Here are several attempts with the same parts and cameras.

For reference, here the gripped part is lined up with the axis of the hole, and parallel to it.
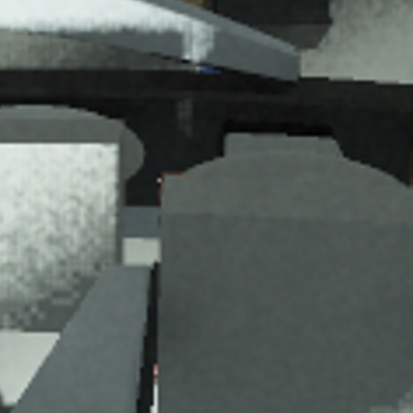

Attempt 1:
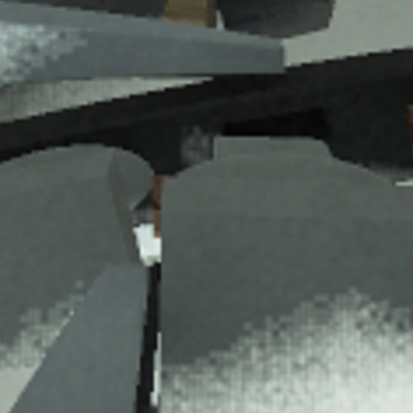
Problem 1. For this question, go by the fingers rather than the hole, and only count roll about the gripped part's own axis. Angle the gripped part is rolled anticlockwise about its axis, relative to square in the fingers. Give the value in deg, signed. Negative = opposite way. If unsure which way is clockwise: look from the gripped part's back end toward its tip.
0
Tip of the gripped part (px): (268, 152)
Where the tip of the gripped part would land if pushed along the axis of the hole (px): (263, 133)

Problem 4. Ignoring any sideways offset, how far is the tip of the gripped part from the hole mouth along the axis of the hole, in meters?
Hard to tell from this far: probably 0.0050 to 0.0280 m. A closer look would help.

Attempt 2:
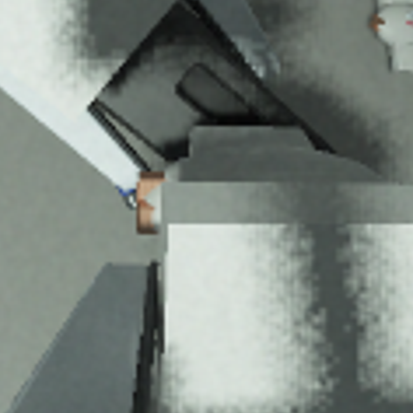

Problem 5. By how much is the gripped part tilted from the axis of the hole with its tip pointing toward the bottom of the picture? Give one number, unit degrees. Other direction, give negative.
-11

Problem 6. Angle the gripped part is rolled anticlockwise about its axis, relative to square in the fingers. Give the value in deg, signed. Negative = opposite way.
-1

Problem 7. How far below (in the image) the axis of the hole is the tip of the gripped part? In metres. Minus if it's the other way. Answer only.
0.0053
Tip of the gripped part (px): (246, 141)
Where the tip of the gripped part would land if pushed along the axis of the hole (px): (232, 129)

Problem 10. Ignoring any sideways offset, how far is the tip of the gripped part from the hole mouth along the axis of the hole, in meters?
Hard to tell when looking along the axis: probably 0.0080 to 0.0310 m. A side view would help.

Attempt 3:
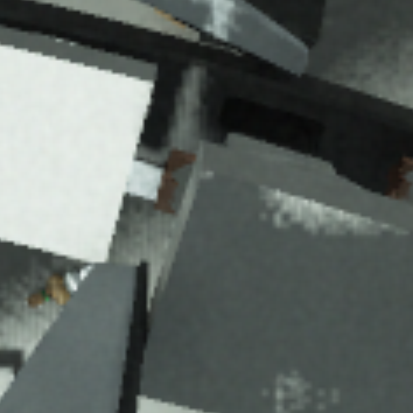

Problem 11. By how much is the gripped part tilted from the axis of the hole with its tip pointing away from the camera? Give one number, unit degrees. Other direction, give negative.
2

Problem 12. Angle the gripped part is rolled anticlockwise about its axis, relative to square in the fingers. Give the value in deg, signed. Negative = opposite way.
-15

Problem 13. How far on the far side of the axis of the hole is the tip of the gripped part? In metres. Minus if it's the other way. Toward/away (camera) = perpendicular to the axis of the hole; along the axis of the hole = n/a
0.0029
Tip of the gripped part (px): (275, 162)
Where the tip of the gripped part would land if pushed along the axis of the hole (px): (269, 135)

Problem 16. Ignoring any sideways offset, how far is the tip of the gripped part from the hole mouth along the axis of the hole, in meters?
Hard to tell from this far: probably 0.0100 to 0.0330 m. A closer look would help.

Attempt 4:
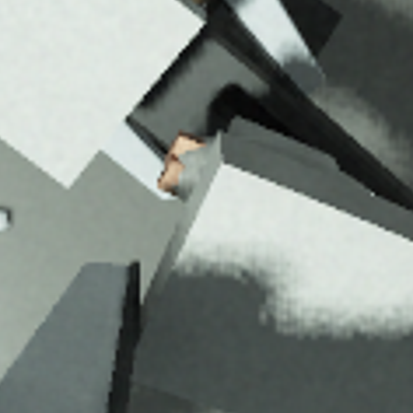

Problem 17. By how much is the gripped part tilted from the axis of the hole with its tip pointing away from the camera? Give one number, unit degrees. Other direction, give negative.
-3

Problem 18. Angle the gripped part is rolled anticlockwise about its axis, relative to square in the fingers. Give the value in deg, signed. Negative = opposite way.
-21

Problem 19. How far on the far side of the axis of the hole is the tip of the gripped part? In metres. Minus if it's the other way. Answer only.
0.0027
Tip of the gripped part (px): (278, 150)
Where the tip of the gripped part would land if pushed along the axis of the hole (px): (275, 137)

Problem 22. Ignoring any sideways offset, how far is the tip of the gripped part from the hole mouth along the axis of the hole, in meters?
Hard to tell from this far: probably 0.0010 to 0.0240 m. A closer look would help.

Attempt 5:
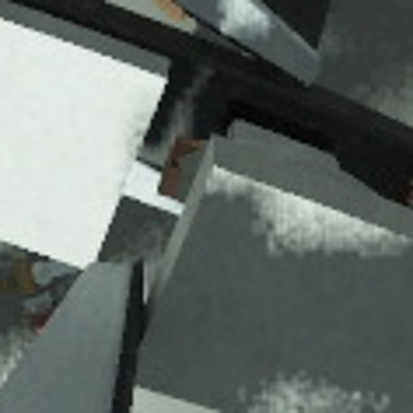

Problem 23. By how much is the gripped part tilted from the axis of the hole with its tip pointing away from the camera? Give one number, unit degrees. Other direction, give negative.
0

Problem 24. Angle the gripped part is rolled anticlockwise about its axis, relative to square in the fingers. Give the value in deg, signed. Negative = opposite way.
-19

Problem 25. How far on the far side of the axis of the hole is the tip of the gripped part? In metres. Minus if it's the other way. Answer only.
0.0020
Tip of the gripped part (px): (279, 151)
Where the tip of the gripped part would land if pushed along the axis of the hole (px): (276, 141)

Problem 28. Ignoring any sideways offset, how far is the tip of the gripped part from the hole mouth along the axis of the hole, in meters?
Hard to tell from this far: probably 0.0000 to 0.0190 m. A closer look would help.

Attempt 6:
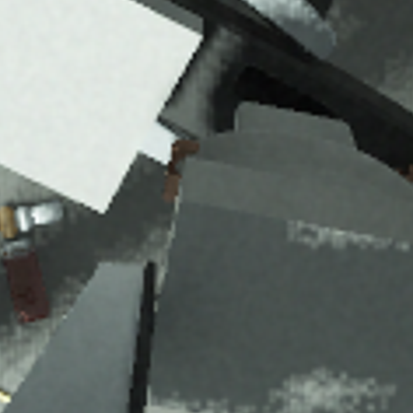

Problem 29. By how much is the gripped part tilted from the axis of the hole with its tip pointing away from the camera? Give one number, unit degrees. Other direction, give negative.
-2

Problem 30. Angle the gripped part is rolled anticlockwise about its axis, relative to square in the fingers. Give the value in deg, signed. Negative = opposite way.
-8

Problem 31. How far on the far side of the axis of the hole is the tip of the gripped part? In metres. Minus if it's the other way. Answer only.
0.0000
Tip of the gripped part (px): (291, 126)
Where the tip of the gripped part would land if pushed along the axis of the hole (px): (285, 104)

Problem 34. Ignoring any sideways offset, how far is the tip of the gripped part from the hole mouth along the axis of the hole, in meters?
Hard to tell from this far: probably 0.0060 to 0.0290 m. A closer look would help.

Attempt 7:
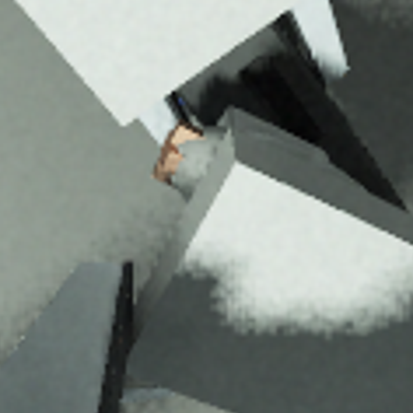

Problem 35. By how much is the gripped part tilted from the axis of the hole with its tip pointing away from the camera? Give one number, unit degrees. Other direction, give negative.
-2

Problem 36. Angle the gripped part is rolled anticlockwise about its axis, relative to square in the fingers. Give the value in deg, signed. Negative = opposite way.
-24

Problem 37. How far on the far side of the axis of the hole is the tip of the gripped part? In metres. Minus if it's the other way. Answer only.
0.0016
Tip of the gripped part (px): (270, 141)
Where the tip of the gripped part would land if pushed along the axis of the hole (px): (264, 118)

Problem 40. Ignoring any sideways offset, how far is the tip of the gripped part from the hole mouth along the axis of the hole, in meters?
Hard to tell from this far: probably 0.0080 to 0.0310 m. A closer look would help.
